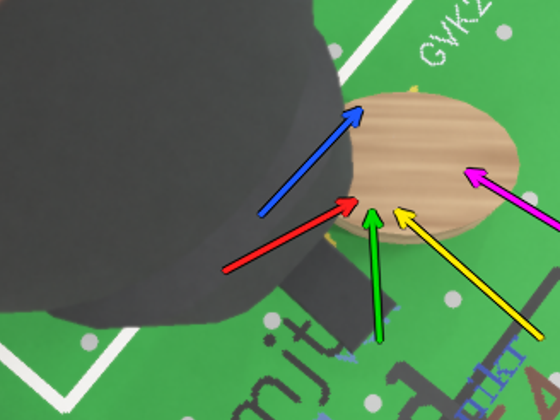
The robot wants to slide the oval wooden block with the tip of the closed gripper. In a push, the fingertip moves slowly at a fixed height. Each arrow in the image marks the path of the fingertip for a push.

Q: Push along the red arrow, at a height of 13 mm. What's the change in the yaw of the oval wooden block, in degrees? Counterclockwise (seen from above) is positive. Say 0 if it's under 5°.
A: 0
